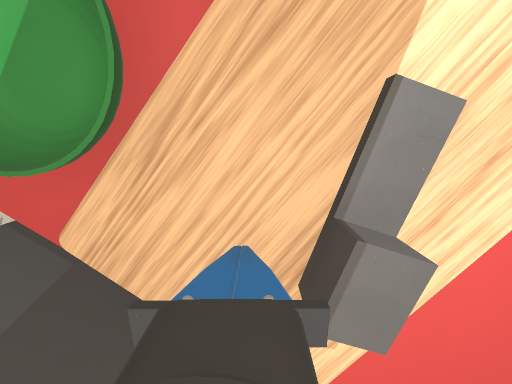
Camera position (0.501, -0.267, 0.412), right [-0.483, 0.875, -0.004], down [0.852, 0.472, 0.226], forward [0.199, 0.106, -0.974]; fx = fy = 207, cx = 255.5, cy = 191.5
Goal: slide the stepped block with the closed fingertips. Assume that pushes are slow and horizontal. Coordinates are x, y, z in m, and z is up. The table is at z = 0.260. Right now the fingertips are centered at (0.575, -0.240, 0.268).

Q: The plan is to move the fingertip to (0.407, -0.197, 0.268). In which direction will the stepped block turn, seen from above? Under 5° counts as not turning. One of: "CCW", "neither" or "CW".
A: CW

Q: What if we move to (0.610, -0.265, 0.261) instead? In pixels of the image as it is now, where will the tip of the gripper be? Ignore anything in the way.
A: (194, 265)
